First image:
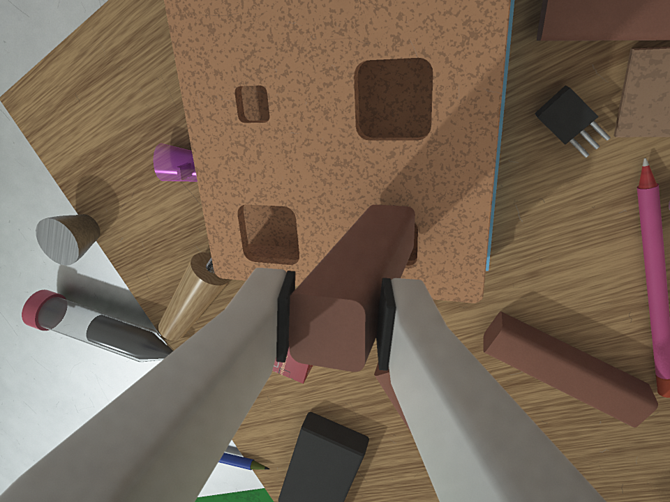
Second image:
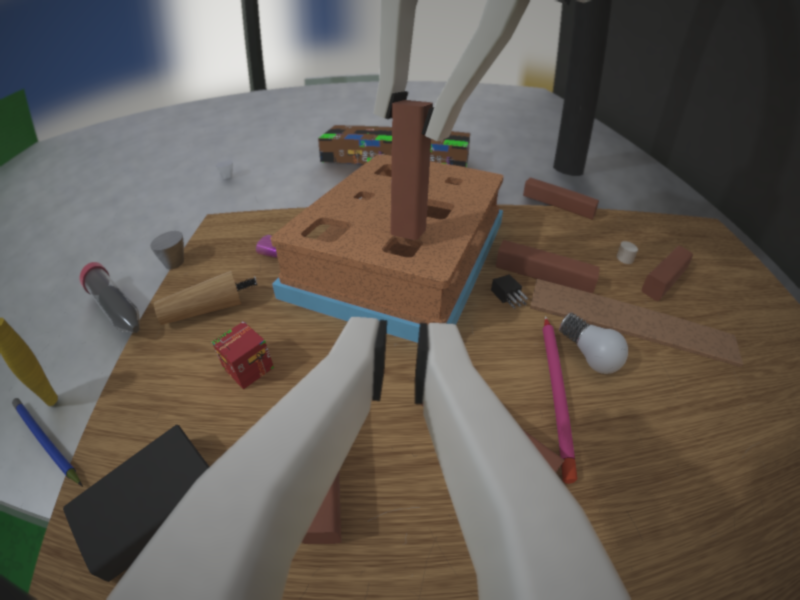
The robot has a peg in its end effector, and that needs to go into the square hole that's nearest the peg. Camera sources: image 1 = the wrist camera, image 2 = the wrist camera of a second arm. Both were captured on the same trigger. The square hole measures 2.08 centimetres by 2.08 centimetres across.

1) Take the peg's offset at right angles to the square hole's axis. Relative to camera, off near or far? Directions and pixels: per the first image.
Near

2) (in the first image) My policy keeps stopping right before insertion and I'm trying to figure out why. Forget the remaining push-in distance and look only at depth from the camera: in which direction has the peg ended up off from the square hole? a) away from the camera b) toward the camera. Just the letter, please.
b

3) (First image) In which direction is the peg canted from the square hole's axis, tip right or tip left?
right

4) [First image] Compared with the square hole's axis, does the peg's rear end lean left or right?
left

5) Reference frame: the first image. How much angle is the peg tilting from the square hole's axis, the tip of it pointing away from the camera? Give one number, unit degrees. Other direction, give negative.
+4

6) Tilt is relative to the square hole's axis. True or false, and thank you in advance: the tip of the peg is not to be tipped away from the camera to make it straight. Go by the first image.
True

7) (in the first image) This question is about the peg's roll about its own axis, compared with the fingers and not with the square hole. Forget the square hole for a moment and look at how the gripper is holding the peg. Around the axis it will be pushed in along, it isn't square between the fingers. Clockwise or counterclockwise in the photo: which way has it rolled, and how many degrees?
counterclockwise, 5 degrees

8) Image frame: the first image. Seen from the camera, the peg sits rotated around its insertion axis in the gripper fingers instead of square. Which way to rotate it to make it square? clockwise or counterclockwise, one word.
clockwise
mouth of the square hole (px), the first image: (392, 243)
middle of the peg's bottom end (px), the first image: (390, 228)
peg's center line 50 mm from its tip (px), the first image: (360, 276)
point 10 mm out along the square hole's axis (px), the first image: (388, 253)
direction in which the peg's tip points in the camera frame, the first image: [0.29, -0.34, 0.89]
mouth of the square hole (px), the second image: (402, 246)
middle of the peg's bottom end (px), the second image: (408, 231)
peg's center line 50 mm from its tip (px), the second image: (411, 158)
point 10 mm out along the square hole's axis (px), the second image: (402, 232)
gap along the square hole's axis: 6 mm
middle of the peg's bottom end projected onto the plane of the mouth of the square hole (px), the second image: (408, 239)
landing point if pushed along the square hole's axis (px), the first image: (393, 223)
